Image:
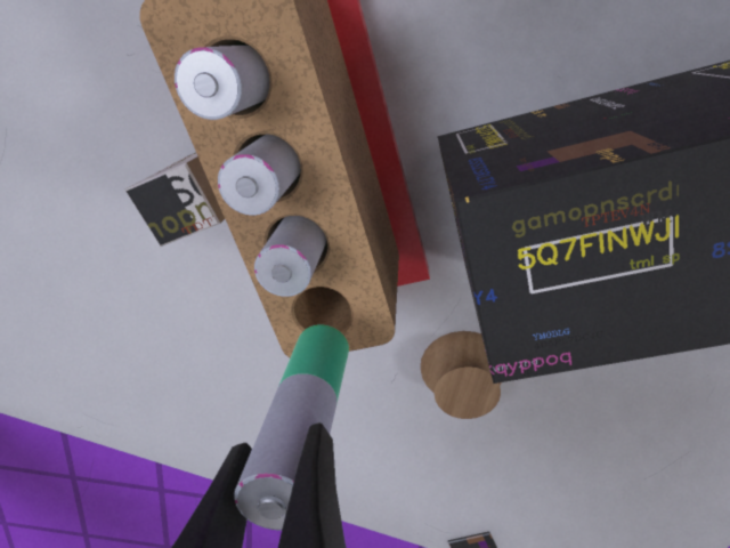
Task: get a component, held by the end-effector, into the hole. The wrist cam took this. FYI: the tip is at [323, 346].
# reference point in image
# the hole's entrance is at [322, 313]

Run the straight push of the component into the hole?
No. Shift the component 3.0 mm left and 1.3 mm to the near side. Then guide it straight in.
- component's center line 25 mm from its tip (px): [303, 409]
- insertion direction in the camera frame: [0.06, -0.43, 0.90]
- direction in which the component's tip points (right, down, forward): [0.08, -0.42, 0.91]
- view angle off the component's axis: 36 degrees
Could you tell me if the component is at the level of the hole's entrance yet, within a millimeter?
no
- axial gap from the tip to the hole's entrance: 14.0 mm
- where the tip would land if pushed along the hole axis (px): [331, 319]
